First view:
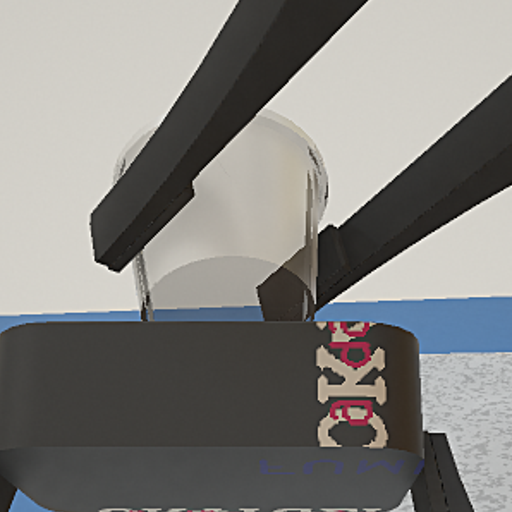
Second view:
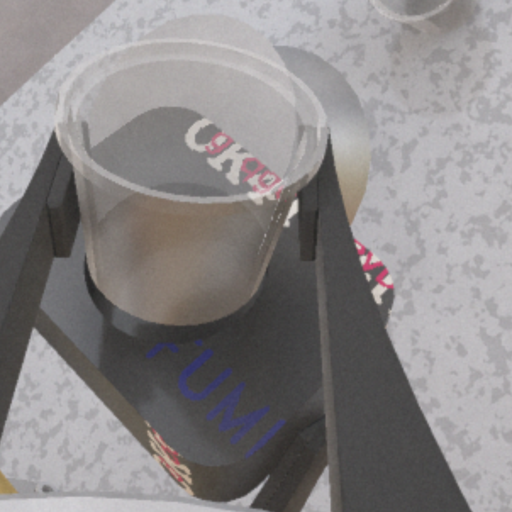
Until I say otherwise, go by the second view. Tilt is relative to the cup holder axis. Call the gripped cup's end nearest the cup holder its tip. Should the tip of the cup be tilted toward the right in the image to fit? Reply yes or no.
yes
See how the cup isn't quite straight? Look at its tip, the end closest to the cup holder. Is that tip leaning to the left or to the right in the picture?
Left
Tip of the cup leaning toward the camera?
Yes
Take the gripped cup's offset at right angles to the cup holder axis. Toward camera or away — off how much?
5 mm toward the camera.
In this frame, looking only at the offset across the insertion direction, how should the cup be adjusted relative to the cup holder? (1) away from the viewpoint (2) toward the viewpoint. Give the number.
1
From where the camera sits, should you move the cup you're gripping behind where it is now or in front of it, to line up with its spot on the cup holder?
Behind
